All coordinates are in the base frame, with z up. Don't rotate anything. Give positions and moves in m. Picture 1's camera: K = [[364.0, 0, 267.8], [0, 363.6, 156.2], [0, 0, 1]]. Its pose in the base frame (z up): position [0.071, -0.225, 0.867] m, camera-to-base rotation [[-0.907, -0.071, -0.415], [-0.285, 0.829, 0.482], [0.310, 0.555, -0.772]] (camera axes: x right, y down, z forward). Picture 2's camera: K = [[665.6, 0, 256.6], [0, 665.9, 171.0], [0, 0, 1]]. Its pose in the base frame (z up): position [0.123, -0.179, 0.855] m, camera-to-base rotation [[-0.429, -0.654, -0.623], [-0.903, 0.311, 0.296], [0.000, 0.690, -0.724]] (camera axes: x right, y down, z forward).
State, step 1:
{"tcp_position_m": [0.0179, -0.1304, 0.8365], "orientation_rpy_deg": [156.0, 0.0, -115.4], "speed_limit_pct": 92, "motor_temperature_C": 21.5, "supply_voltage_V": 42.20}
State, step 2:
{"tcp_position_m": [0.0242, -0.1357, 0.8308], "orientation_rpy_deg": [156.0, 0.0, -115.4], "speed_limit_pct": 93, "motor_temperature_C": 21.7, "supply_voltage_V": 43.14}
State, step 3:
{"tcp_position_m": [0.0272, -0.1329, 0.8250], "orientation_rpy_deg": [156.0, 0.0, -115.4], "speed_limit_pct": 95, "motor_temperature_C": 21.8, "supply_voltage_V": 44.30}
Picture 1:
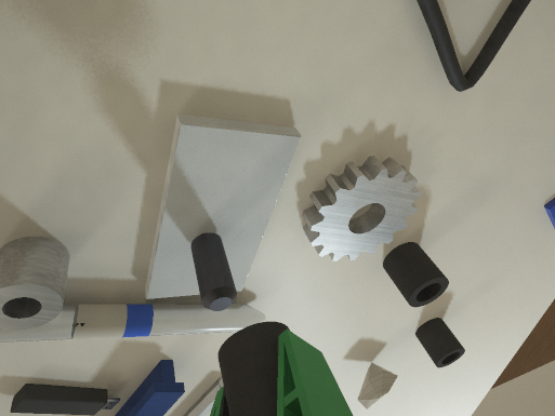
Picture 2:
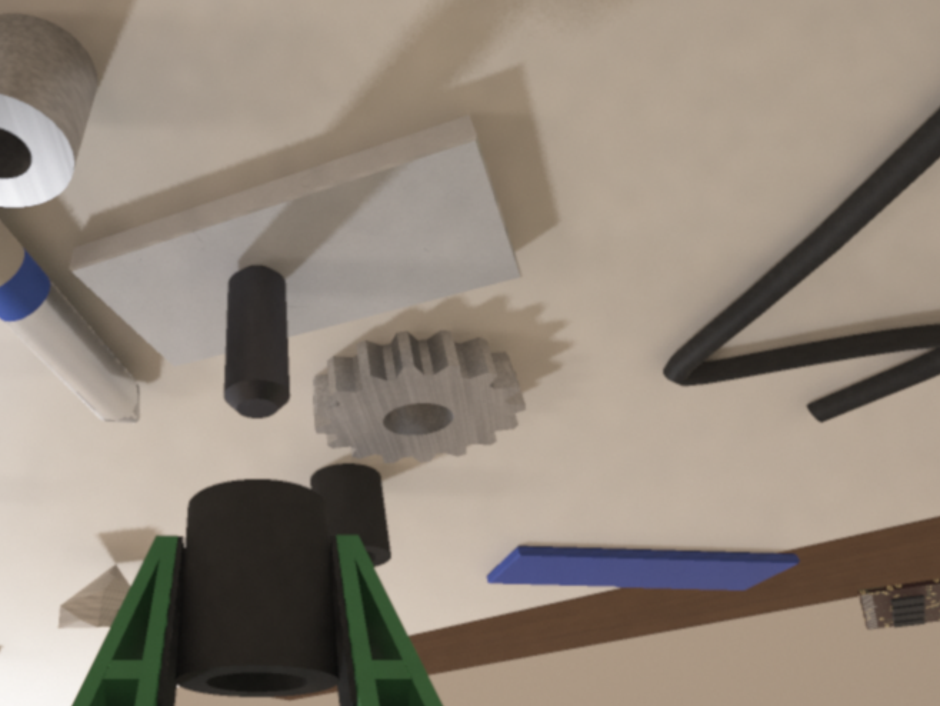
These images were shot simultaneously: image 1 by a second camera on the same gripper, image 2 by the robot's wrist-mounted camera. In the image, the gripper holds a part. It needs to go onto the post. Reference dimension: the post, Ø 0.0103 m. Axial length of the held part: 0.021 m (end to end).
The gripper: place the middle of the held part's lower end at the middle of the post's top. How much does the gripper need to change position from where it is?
[0.0081, -0.0038, -0.0106]
